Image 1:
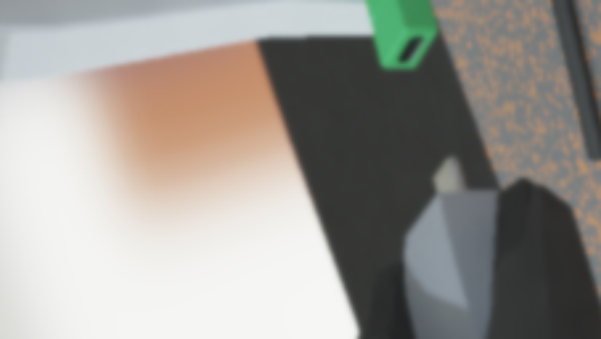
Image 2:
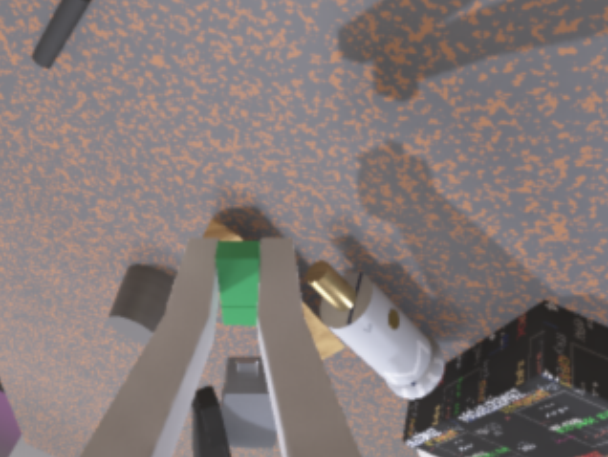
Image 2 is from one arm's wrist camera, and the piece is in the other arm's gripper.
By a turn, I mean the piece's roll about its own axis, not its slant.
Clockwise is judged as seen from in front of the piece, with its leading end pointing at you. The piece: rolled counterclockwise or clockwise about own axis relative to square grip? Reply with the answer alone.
Clockwise

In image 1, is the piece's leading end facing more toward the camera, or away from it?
Away
